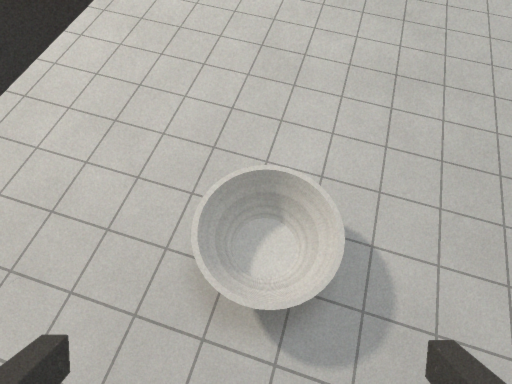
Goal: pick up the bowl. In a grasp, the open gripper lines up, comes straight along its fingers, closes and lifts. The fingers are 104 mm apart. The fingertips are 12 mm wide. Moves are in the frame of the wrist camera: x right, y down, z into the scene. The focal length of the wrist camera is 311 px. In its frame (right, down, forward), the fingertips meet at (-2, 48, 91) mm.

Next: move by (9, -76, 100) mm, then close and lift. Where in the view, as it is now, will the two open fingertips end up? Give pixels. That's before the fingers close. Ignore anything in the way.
(182, 145) and (351, 148)

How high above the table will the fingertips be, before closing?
46 mm

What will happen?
The fingers miss it, and close on air.

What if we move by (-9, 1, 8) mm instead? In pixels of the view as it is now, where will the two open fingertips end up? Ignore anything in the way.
(57, 344) and (385, 348)

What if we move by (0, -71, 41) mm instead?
(127, 134) and (374, 139)
